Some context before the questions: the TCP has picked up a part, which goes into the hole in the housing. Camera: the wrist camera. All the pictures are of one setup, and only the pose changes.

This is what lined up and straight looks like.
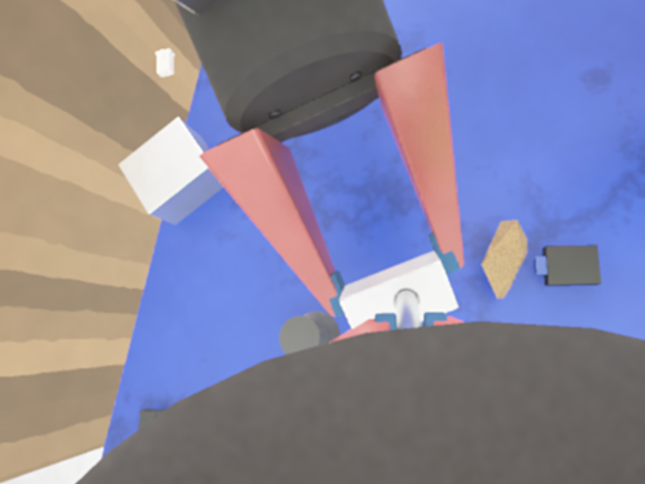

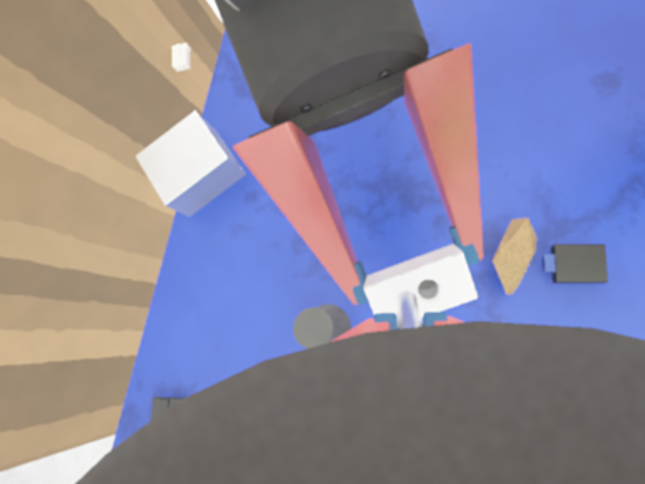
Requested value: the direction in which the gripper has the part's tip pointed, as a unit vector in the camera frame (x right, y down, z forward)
[0.04, -0.22, 0.97]

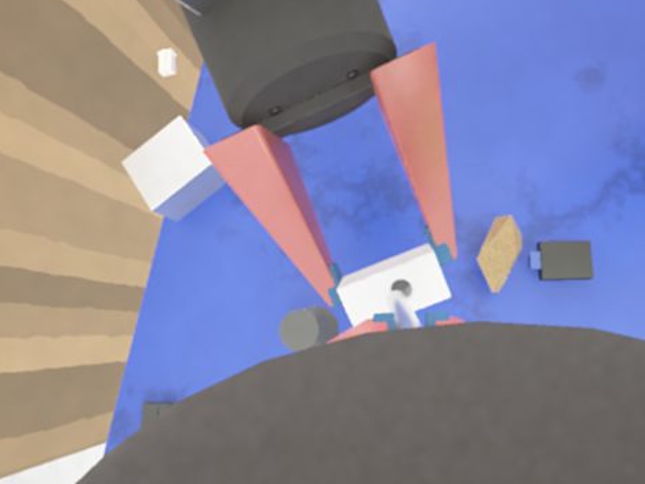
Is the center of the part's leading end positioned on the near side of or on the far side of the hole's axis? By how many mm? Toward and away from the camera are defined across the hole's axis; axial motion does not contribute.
2.0 mm to the far side
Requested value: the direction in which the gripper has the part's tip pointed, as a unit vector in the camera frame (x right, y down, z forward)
[-0.08, -0.23, 0.97]

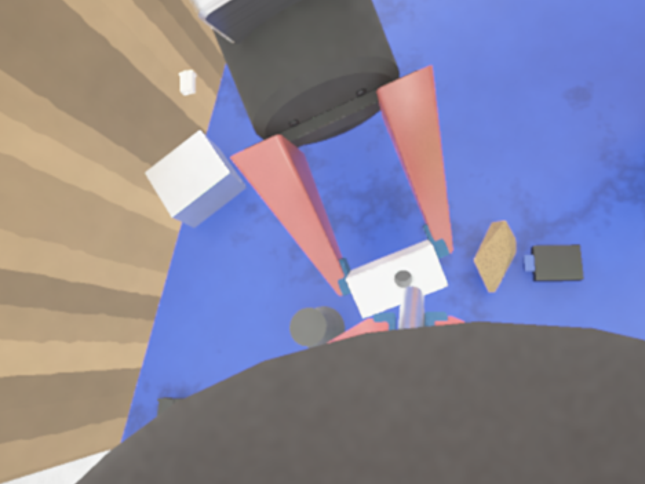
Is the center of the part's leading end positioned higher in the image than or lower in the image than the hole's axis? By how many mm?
0.7 mm lower
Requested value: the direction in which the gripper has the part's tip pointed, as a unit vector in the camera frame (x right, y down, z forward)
[0.10, -0.30, 0.95]

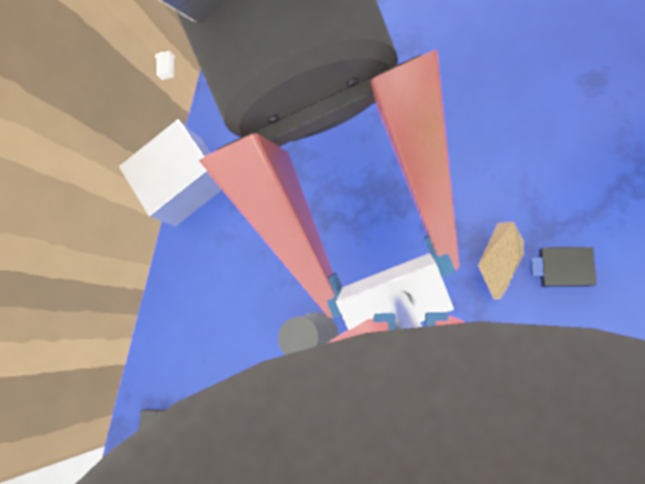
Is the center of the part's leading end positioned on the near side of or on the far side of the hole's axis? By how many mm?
1.5 mm to the near side
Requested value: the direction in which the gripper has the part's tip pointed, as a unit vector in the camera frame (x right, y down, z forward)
[-0.06, -0.22, 0.97]
